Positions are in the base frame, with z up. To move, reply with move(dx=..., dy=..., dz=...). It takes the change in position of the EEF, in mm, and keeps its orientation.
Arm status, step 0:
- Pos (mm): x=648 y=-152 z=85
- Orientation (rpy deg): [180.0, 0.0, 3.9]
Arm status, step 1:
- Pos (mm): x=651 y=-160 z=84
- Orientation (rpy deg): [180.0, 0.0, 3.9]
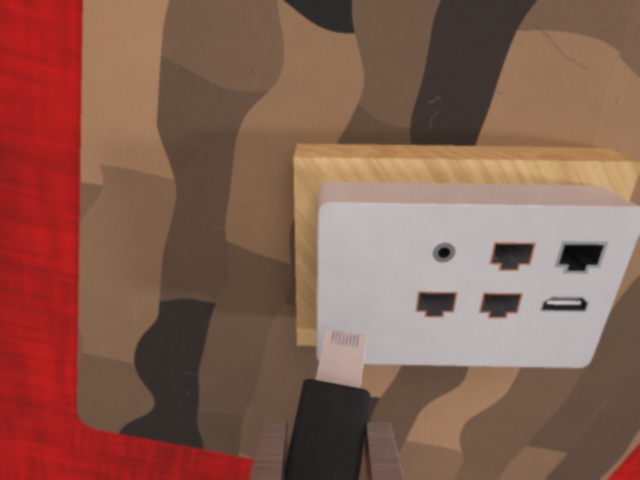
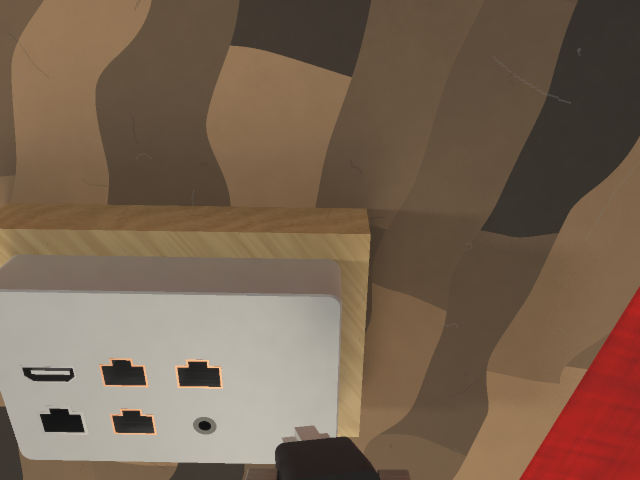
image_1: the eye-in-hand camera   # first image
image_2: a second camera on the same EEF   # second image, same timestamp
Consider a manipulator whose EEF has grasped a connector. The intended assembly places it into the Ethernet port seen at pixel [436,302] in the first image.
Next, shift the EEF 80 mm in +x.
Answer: move(dx=80, dy=0, dz=0)

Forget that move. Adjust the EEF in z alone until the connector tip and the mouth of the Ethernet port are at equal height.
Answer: move(dx=0, dy=0, dz=-22)
